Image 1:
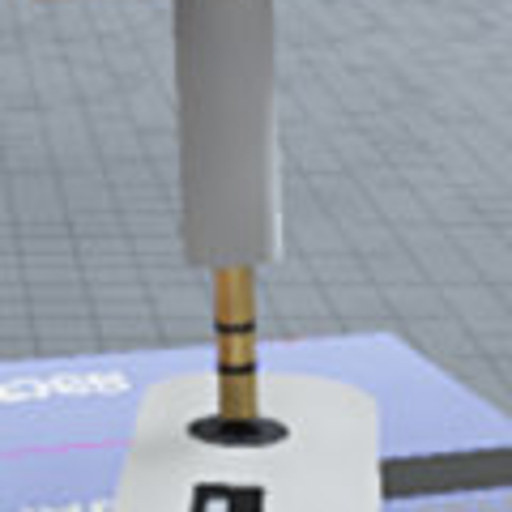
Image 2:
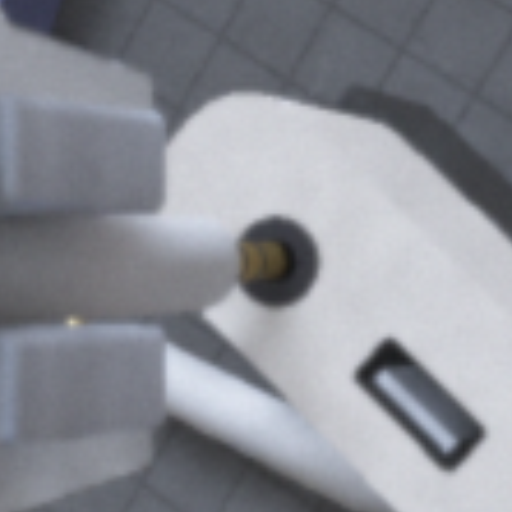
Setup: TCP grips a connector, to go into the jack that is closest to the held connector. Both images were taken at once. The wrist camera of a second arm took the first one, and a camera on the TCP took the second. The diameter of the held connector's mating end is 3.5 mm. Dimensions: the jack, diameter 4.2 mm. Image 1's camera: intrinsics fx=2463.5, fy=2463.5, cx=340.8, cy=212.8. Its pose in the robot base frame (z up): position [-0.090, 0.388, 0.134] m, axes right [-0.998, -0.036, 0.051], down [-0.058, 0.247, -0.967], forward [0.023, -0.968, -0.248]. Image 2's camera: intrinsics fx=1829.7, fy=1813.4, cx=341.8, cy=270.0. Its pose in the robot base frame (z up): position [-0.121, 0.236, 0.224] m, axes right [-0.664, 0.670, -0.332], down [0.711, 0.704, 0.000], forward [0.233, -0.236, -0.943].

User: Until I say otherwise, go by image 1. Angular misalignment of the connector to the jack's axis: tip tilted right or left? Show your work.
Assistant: Tip at (239, 418)
30 mm back along its center line: (225, 67)
If it were straight, that would be at (253, 70)
The difference has a component of 28.8 px left
At about 12.21 px/mm, that's 28.8 / 12.21 = 2.4 mm
Its back end leans asin(2.4 / 30) = 5° that way, so its tip points right
Answer: right

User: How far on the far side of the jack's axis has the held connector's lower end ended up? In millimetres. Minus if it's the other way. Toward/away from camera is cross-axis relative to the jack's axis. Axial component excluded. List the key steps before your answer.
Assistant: Image 1: tip at (239, 418), jack at (238, 430)
Image 2: tip at (271, 260), jack at (276, 261)
Let g be the gap along the axis, d the offset away from image 1's camera, and s the offset to the right in image 1
s ≈ 0.0 mm
In image 1 it looks 1.0 mm out along the axis: 0.94 g + 0.33 d = 1.0
In image 2 it looks -0.1 mm across the axis (down is positive): -0.65 d - 0.76 s = -0.1
Solving: g = 1.0 mm, d = 0.2 mm
Answer: 0.2

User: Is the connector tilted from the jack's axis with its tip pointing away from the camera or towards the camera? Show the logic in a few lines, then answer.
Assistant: If it were straight, the connector would be seen about 71° from end-on
It's seen about 74° from end-on
Its back end leans 74 - 71 = 3° away from the camera, so its tip points towards the camera
Answer: towards
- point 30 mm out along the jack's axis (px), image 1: (253, 83)
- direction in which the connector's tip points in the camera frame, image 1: [0.03, 0.98, 0.20]
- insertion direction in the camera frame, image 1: [-0.05, 0.97, 0.25]
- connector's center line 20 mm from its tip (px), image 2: (162, 264)
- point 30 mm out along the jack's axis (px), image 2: (137, 260)
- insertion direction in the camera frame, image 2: [0.33, 0.00, 0.94]
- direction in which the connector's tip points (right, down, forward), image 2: [0.42, -0.02, 0.91]
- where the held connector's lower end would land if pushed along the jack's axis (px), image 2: (275, 260)
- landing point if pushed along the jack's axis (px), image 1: (238, 430)
